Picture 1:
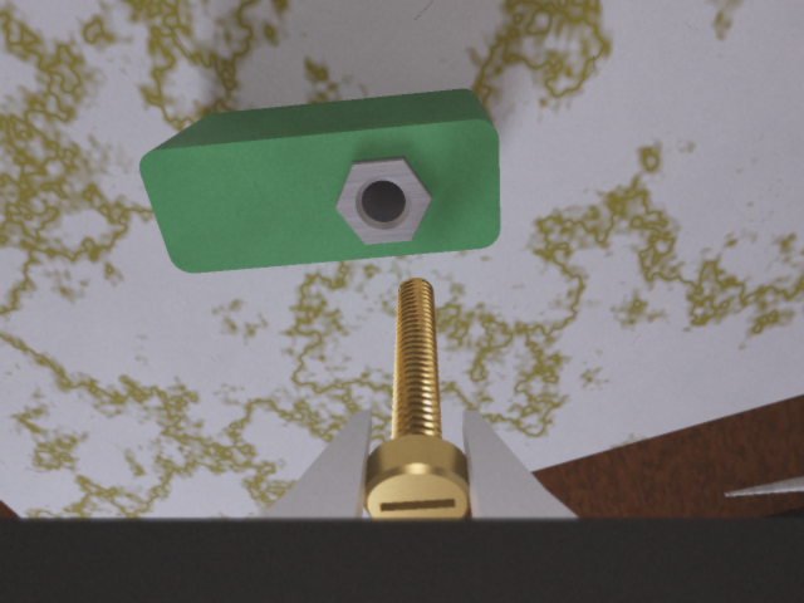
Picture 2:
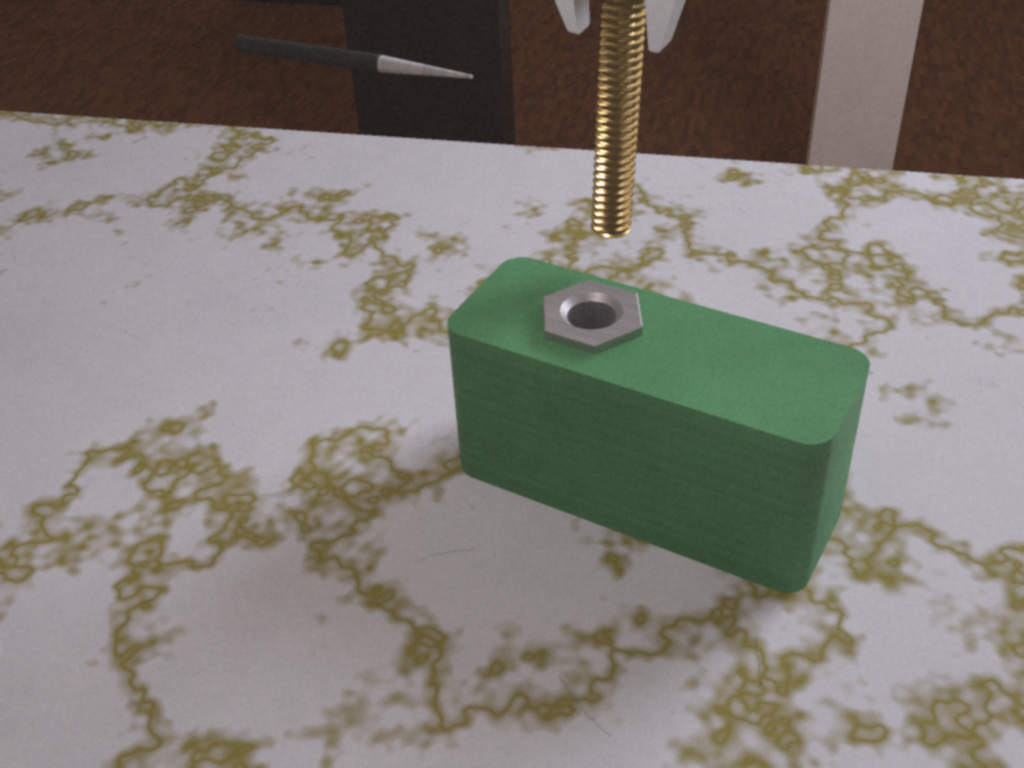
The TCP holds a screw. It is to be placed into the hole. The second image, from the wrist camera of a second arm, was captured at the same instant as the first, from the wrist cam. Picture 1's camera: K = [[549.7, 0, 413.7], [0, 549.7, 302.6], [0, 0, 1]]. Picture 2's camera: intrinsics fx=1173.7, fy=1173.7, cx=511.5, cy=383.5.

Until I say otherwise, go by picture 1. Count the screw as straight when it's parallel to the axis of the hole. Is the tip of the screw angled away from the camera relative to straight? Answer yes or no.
no
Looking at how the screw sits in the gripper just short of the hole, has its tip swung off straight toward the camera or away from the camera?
Its tip has swung 5° toward the camera.
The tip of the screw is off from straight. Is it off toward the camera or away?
toward
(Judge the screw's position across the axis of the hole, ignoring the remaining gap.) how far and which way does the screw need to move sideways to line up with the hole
10 mm left
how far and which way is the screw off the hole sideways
10 mm right
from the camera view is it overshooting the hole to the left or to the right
to the right
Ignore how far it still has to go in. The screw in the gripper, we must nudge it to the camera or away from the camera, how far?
To the camera, 22 mm.
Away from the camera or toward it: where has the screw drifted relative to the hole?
Away from it
